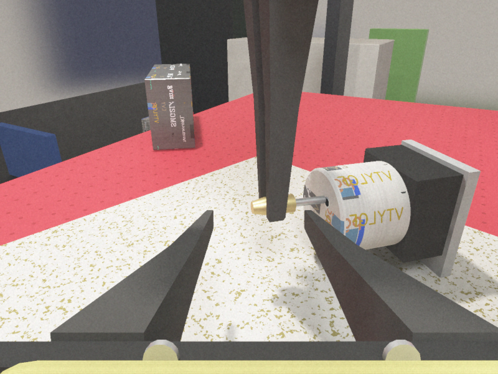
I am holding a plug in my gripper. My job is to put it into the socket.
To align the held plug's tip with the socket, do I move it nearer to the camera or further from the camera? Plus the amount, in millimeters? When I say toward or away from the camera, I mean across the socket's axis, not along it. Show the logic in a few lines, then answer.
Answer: Tip at [325, 199], socket at [326, 202]
Gap along the axis ≈ 0.2 mm
Pushed straight in, it lands at [325, 199]
Its miss has a component of 0.9 px further from the camera
Scale that way ≈ 0.85 px/mm
Offset = 0.9 / 0.85 = 1.1 mm
So: 1.1 mm nearer
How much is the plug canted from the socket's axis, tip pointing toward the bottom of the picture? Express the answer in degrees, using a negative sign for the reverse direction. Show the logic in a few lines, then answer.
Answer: Tip at [325, 199]
30 mm back along its center line: [270, 205]
If it were straight, that would be at [270, 206]
The difference has a component of 1.3 px toward the top of the picture
At about 1.99 px/mm, that's 1.3 / 1.99 = 0.7 mm
Its back end leans asin(0.7 / 30) = 1° that way, so its tip points toward the bottom of the picture
So: +1
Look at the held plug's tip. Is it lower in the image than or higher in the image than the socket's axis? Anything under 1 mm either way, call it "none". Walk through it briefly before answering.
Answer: Tip at [325, 199], socket at [326, 202]
Gap along the axis ≈ 0.2 mm
Pushed straight in, it lands at [325, 199]
Its miss has a component of 3.4 px toward the top of the picture
Scale that way ≈ 1.92 px/mm
Offset = 3.4 / 1.92 = 1.8 mm
So: Higher
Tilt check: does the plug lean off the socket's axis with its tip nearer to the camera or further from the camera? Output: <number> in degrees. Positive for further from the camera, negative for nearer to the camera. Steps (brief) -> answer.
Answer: Tip at [325, 199]
30 mm back along its center line: [270, 205]
If it were straight, that would be at [270, 206]
The difference has a component of 0.1 px further from the camera
At about 0.58 px/mm, that's 0.1 / 0.58 = 0.2 mm
Its back end leans asin(0.2 / 30) = 0° that way
So: 0
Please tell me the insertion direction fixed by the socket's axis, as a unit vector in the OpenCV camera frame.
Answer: [0.96, -0.12, 0.24]
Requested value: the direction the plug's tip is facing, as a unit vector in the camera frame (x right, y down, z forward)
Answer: [0.97, -0.10, 0.23]
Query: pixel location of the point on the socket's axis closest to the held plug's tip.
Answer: [326, 202]
